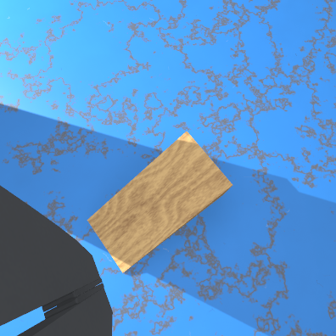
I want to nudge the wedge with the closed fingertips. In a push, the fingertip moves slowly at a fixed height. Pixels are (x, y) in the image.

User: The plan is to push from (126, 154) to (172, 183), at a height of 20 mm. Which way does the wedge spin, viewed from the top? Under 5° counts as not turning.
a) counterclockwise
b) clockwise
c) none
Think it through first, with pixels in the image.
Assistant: In the image, it goes mostly right.
The center of mass is at (169, 194).
The push's line passes above the center of mass.
Pushing right, above the center of mass, turns it clockwise.
Answer: b
